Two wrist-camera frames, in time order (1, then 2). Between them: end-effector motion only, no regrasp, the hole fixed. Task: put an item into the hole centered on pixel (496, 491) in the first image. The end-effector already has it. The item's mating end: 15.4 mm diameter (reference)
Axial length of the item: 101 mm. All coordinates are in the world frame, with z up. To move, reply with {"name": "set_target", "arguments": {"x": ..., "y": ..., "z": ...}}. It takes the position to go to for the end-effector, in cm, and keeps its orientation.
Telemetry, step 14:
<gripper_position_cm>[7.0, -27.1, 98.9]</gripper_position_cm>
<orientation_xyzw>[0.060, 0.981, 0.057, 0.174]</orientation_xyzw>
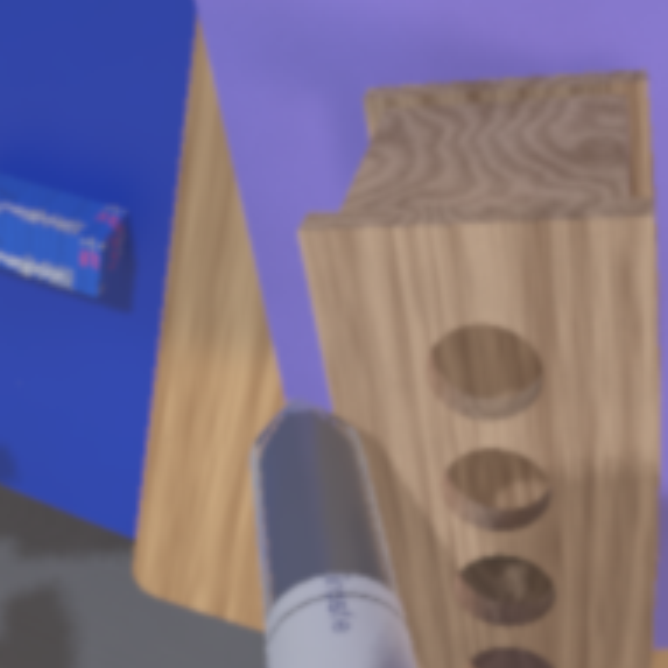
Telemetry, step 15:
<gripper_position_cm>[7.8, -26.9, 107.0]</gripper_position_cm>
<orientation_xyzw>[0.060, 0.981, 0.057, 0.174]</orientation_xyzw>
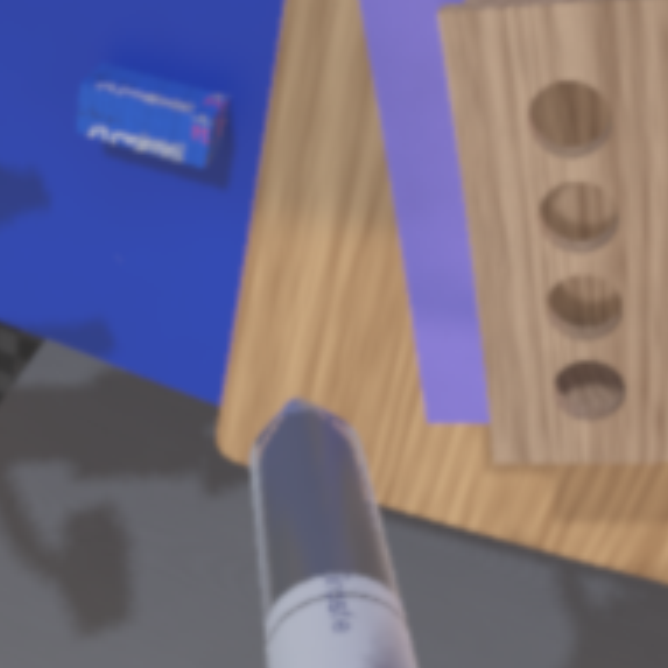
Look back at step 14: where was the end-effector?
[7.0, -27.1, 98.9]

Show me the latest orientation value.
[0.060, 0.981, 0.057, 0.174]

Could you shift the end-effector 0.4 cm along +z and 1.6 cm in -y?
{"name": "set_target", "arguments": {"x": 7.8, "y": -28.5, "z": 107.4}}
